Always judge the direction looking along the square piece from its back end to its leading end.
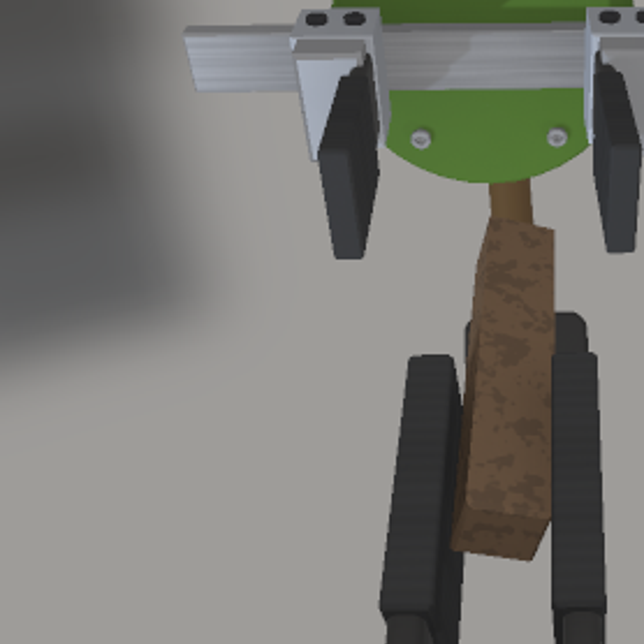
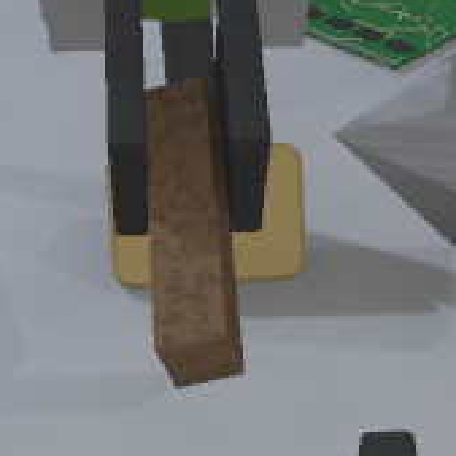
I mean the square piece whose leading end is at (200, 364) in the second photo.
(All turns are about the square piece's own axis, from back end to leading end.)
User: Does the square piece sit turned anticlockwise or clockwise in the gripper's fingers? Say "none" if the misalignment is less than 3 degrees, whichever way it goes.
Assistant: clockwise

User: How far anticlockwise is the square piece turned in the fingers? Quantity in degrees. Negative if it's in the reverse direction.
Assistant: -17
